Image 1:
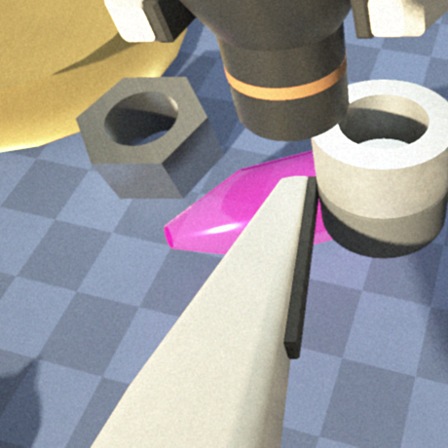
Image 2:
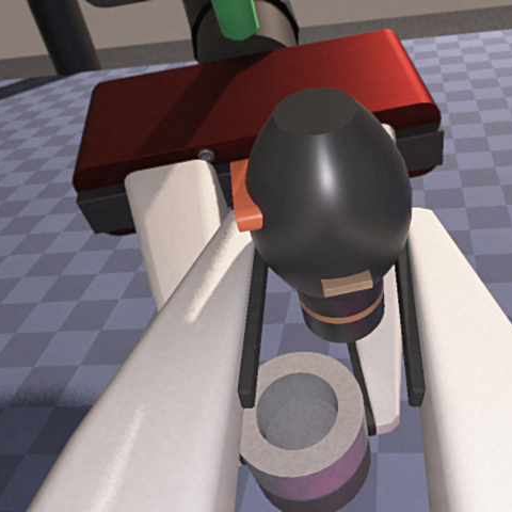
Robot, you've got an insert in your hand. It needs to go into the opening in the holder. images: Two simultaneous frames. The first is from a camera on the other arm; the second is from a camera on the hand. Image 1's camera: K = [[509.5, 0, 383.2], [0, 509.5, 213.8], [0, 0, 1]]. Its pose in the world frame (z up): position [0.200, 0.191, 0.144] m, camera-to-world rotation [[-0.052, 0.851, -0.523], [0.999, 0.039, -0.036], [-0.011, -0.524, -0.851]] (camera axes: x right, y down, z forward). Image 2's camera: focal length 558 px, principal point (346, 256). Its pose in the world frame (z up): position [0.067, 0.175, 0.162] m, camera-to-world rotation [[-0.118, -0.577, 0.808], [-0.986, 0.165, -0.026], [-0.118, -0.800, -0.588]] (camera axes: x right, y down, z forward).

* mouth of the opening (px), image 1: (383, 120)
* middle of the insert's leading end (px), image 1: (294, 108)
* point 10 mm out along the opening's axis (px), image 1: (383, 69)
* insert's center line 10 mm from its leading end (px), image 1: (283, 44)
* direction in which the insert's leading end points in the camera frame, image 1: [0.01, 0.68, 0.73]
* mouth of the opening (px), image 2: (296, 409)
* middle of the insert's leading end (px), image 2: (344, 310)
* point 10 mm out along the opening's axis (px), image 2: (287, 383)
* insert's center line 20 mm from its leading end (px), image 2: (333, 239)
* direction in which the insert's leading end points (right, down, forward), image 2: [0.08, 0.67, 0.74]
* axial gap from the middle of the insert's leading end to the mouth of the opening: 11 mm
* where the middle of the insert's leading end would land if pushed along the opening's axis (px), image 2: (349, 342)
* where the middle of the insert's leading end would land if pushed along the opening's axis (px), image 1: (303, 166)
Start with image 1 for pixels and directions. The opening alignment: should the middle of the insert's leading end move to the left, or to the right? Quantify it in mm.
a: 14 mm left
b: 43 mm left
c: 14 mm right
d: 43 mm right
c
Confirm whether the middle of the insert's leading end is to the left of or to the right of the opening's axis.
left
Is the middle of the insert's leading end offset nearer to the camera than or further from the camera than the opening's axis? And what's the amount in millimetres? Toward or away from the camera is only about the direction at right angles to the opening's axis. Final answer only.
11 mm nearer
